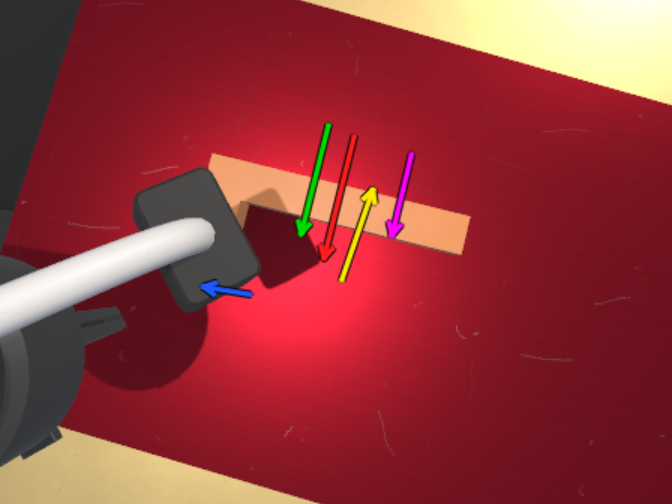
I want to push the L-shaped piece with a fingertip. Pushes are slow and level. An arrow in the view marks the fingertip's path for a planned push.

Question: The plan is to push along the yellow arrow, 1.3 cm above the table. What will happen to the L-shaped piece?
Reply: It slides, and turns counterclockwise by about 20° (seen from above).
